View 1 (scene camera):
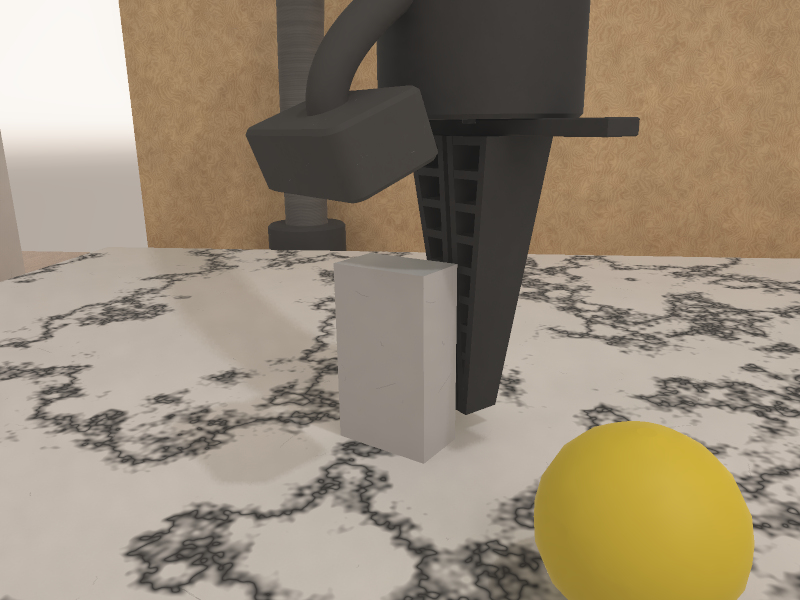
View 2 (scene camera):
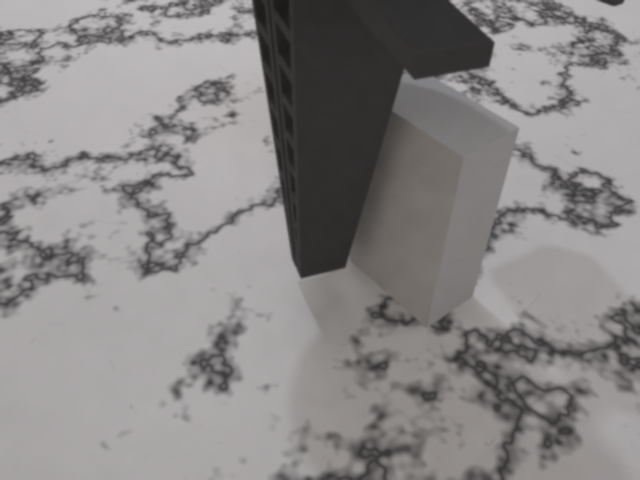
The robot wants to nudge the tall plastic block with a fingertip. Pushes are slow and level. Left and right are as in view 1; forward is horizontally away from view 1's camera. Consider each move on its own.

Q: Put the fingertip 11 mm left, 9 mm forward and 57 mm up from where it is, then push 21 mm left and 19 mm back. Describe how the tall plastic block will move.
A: It starts to tip over.

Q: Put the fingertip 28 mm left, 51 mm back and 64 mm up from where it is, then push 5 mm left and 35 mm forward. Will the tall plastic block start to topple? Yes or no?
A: Yes

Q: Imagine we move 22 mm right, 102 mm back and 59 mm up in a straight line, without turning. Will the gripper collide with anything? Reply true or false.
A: true
